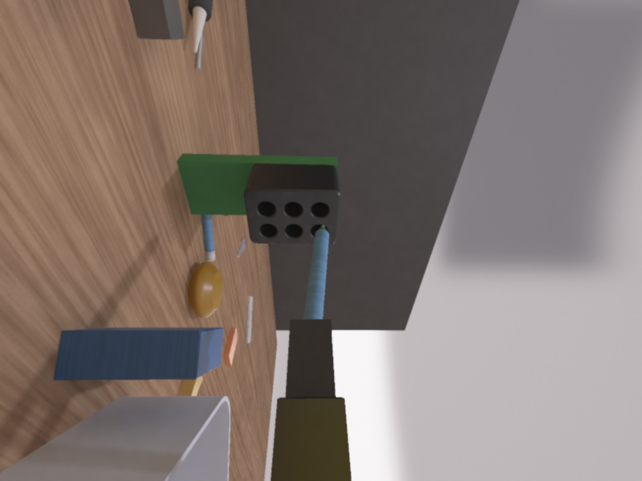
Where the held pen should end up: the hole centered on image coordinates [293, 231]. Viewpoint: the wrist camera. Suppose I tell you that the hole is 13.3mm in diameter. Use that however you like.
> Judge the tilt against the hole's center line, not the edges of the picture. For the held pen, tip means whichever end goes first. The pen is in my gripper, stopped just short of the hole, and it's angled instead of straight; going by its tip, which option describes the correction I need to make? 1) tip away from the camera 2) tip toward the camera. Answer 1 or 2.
2
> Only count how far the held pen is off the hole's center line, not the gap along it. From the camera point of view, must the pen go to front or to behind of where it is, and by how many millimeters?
To behind, 20 mm
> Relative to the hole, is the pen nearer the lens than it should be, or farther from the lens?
Nearer
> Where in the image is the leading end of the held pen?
(323, 225)
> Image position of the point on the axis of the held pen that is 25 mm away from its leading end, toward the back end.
(320, 247)
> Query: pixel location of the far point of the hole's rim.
(293, 238)
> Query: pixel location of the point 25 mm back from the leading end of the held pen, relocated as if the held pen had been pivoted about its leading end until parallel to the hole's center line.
(324, 249)
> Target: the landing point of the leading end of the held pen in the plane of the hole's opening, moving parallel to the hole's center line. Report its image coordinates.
(322, 210)
